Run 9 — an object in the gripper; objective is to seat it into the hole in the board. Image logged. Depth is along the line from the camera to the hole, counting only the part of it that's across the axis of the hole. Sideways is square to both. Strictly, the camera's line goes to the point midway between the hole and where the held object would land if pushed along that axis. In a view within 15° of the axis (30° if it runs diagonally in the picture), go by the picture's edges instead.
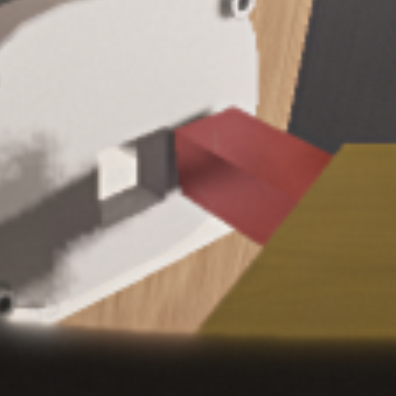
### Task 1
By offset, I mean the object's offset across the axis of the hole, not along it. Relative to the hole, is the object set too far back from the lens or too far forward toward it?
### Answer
Too far back from the lens, 8.2 mm.

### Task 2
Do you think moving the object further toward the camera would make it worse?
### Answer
No

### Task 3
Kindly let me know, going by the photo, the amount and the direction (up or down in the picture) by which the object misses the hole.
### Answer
Up, 7.5 mm

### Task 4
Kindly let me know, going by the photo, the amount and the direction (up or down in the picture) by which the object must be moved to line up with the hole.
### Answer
Down, 7.5 mm

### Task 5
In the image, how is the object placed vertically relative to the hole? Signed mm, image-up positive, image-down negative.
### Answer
+7.5 mm

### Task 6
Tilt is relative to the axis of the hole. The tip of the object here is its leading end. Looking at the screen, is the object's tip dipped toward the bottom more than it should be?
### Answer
No

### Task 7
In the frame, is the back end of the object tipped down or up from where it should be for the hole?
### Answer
down

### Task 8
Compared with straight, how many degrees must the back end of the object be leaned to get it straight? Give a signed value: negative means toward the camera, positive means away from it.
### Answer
+7°
